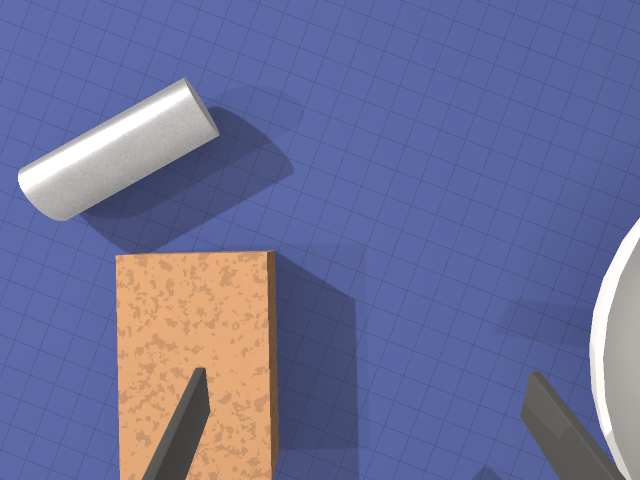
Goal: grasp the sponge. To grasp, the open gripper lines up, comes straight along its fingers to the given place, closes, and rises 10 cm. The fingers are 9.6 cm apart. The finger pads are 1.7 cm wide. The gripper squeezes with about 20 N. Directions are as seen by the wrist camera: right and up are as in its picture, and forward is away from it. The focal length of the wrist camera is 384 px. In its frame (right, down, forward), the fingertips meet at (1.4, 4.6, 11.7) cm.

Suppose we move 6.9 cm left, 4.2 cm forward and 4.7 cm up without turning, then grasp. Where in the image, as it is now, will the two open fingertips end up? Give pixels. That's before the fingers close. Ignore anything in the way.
(72, 235) and (302, 237)

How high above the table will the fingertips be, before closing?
3.4 cm

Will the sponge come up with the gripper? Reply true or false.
false

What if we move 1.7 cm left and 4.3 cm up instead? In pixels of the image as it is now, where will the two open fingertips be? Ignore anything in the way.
(153, 247) and (468, 251)

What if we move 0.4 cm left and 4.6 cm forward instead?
(230, 347) and (457, 350)
